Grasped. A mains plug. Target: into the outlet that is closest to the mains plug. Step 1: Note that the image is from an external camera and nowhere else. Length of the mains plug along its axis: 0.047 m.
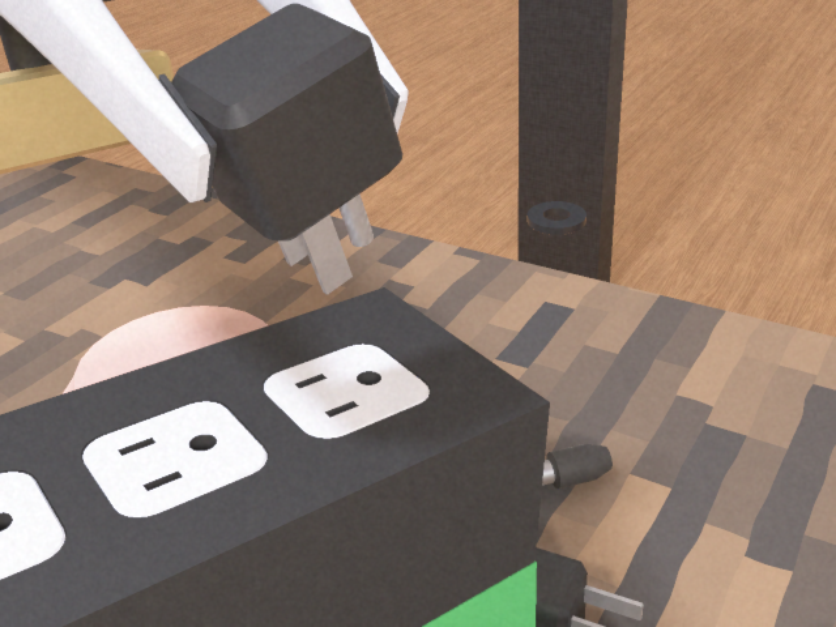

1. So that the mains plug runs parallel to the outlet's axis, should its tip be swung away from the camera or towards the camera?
towards
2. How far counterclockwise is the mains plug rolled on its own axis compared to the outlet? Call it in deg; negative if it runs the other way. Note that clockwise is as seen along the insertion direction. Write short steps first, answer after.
Across its tip, its midline runs from (307, 279) to (371, 234)
Matched to the outlet, that would run from (306, 279) to (372, 235)
So it's rolled about 2° counterclockwise
Answer: +2
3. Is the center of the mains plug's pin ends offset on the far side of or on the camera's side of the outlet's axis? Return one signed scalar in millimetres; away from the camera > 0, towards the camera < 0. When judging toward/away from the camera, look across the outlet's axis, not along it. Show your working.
Tip at (340, 256), outlet at (346, 386)
Gap along the axis ≈ 31.6 mm
Pushed straight in, it lands at (344, 387)
Its miss has a component of 0.5 px towards the camera
Scale that way ≈ 2.63 px/mm
Offset = 0.5 / 2.63 = 0.2 mm
Answer: -0.2
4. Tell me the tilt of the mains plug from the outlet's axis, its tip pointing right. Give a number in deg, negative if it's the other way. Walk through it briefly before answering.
Tip at (340, 256)
30 mm back along its center line: (294, 135)
If it were straight, that would be at (334, 110)
The difference has a component of 40.1 px left
At about 5.58 px/mm, that's 40.1 / 5.58 = 7.2 mm
Its rear end leans asin(7.2 / 30) = 14° that way, so its tip points right
Answer: +14
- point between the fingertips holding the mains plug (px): (306, 148)
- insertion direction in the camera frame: [-0.01, 0.87, 0.50]
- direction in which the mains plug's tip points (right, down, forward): [0.20, 0.68, 0.71]
